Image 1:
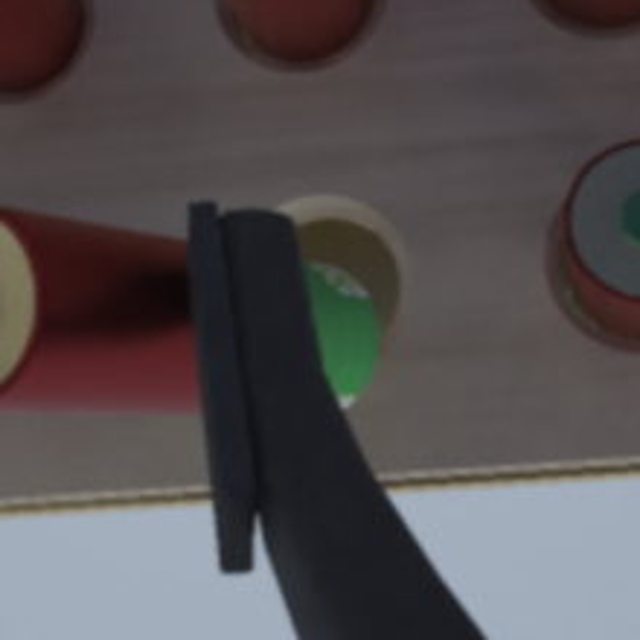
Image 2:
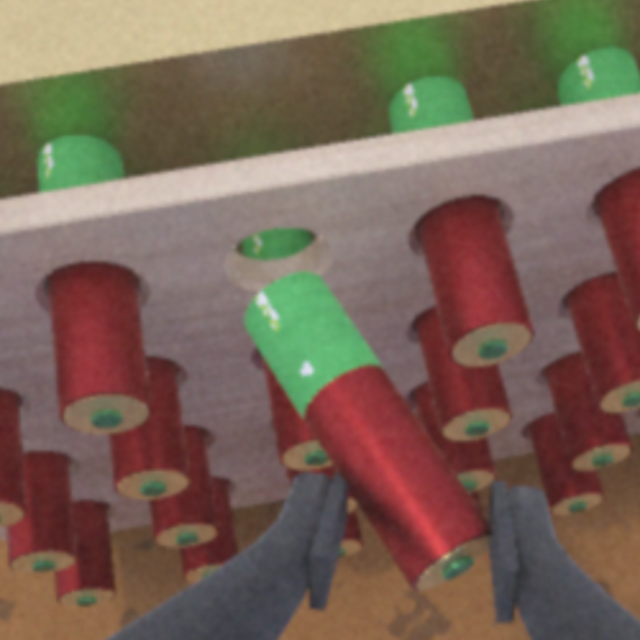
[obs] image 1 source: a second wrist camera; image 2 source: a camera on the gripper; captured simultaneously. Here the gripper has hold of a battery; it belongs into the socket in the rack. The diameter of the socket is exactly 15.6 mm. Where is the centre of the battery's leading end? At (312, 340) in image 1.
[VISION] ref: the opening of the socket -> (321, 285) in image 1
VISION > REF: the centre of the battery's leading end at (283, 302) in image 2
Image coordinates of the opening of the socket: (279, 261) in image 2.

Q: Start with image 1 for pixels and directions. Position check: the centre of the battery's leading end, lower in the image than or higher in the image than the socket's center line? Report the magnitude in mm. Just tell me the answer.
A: lower, 6.6 mm
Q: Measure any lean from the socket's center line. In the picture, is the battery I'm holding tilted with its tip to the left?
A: No
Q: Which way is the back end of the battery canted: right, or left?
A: It's canted left.
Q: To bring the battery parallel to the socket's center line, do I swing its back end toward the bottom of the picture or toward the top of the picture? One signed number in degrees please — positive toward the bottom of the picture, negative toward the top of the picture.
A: -2
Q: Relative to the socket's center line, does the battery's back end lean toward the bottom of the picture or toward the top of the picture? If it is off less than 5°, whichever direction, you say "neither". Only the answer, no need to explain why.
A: neither
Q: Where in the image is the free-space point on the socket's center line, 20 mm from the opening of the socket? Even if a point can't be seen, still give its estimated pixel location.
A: (288, 257)
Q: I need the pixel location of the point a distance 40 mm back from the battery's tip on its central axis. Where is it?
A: (47, 314)
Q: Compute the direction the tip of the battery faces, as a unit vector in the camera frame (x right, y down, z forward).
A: [0.52, 0.13, 0.85]
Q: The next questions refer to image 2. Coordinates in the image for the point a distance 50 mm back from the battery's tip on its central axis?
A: (455, 563)
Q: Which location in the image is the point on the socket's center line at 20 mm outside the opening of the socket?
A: (298, 365)
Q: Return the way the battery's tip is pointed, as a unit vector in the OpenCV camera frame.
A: [-0.52, -0.79, 0.32]
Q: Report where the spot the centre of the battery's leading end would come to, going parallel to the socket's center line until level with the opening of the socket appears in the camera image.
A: (271, 238)
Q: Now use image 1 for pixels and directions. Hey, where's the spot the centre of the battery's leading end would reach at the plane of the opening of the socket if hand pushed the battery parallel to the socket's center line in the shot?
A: (330, 352)
